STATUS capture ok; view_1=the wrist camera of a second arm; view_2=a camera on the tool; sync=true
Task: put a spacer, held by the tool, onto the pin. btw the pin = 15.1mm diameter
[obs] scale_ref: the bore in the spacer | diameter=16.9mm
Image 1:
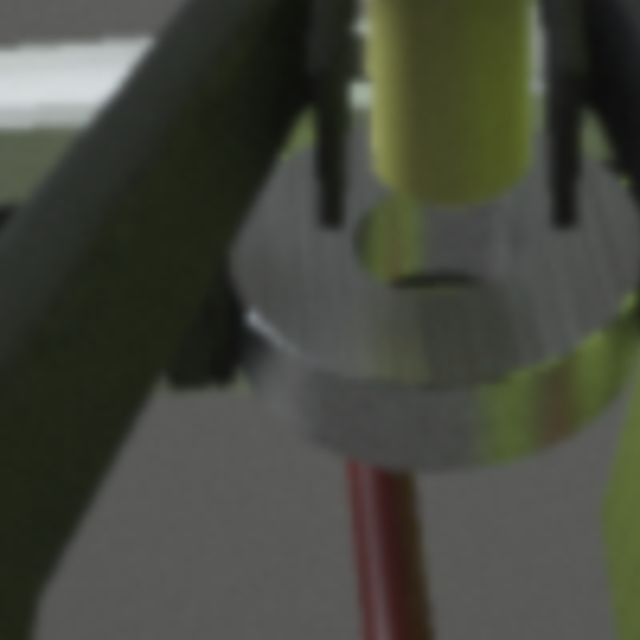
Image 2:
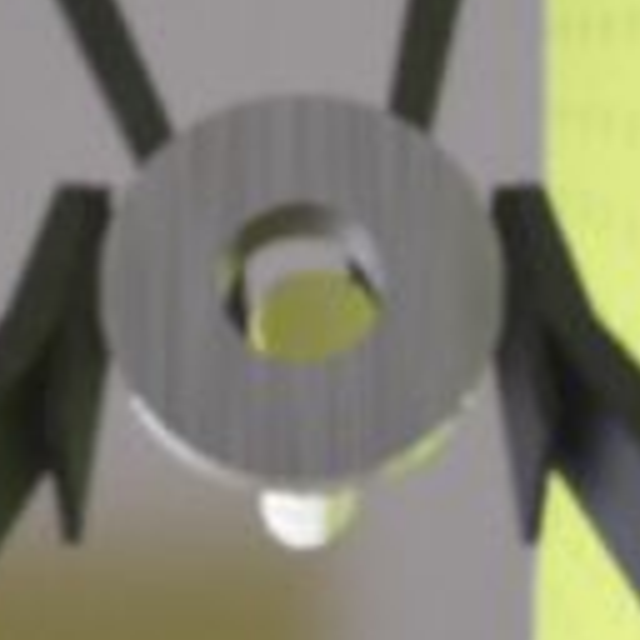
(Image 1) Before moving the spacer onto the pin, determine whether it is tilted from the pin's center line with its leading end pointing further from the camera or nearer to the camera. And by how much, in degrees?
0°

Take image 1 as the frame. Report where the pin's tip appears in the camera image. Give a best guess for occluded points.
(452, 166)

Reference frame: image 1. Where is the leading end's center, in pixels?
(437, 238)

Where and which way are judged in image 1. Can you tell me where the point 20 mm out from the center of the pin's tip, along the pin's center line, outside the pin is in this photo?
(454, 318)

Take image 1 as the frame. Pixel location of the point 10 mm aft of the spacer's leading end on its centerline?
(438, 312)

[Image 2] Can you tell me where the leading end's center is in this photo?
(301, 311)

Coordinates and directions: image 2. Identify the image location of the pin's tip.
(314, 326)

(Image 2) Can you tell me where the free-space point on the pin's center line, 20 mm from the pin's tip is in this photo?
(316, 276)

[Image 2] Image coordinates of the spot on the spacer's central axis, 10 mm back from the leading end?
(301, 284)

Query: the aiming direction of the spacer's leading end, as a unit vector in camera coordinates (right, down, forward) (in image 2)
[-0.02, 0.35, 0.94]

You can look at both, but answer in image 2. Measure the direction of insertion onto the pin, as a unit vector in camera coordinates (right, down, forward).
[-0.02, 0.35, 0.94]

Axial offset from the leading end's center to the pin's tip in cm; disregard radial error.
0.97 cm

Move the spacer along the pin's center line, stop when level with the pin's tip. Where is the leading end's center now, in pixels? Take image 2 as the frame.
(301, 333)

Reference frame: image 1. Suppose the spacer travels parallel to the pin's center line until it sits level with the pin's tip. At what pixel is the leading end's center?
(435, 162)

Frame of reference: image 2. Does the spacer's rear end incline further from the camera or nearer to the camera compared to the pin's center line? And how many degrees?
0°
